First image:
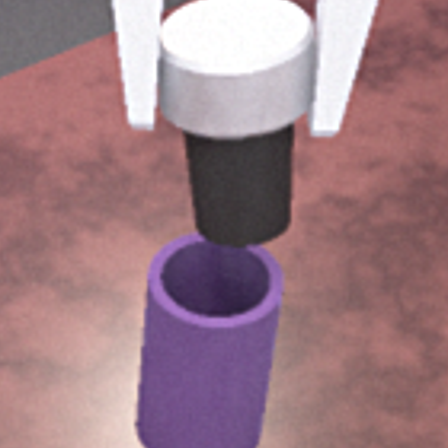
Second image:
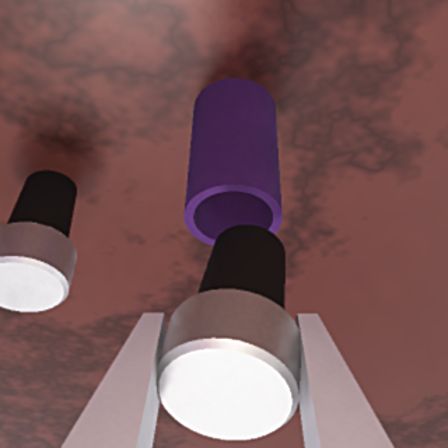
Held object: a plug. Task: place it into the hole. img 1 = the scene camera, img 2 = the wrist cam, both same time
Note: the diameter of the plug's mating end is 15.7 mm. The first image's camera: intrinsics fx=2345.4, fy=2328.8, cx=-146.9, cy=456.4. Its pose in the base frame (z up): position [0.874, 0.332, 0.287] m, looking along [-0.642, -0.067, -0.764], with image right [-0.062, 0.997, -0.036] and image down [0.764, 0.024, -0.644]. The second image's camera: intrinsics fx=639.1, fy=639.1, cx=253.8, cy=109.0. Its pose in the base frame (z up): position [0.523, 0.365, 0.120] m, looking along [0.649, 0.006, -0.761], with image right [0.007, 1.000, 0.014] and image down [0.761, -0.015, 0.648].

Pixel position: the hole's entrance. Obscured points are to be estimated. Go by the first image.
[215, 278]
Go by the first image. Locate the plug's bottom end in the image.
[243, 221]
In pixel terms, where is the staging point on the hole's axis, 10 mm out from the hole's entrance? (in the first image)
[221, 230]
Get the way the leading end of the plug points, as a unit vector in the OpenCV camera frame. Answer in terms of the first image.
[0.14, 0.79, 0.60]
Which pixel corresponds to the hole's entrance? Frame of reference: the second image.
[233, 218]
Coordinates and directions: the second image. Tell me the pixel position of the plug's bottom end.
[249, 253]
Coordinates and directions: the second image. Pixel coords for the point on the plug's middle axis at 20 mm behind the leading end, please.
[235, 334]
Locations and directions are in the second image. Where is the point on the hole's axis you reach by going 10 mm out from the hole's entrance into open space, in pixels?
[232, 258]
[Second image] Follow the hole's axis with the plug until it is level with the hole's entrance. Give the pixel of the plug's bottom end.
[248, 212]
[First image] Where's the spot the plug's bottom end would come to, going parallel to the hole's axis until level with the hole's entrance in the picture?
[236, 270]
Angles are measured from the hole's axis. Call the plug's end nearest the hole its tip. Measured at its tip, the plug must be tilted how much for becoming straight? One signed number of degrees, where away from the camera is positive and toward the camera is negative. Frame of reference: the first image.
+11°
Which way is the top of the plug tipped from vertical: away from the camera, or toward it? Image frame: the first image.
away
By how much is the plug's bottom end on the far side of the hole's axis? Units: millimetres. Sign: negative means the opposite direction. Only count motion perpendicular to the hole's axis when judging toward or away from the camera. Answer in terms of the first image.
2.2
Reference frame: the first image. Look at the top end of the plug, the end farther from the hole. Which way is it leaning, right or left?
Left
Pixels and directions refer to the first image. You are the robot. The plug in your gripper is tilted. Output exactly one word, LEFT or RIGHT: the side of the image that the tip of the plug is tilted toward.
RIGHT
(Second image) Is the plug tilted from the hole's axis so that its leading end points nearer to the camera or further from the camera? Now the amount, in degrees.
12° further
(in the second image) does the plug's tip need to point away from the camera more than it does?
no
